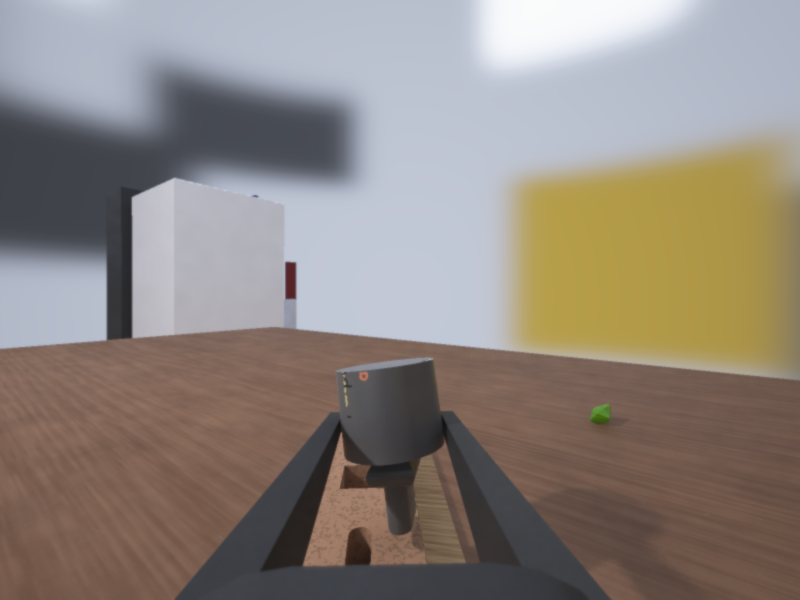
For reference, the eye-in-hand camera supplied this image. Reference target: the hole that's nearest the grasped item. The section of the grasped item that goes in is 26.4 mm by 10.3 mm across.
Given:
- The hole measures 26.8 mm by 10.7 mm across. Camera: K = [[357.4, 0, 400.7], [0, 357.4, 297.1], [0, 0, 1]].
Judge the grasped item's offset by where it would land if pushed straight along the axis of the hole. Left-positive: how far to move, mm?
19.6 mm

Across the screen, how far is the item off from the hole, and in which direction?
19.6 mm to the right

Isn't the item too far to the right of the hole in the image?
Yes

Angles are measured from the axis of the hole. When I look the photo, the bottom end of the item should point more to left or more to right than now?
left

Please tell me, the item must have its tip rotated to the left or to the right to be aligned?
To the left.

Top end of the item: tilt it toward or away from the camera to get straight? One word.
toward

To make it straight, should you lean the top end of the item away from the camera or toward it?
toward

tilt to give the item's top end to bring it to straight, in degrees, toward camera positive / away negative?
+8°

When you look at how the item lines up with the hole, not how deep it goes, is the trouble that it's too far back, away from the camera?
Yes

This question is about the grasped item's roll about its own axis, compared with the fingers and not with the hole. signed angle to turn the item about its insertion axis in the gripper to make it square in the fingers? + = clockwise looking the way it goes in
-11°

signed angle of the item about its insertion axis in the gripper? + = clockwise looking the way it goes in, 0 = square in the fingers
+11°

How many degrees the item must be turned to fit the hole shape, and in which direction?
12° counterclockwise
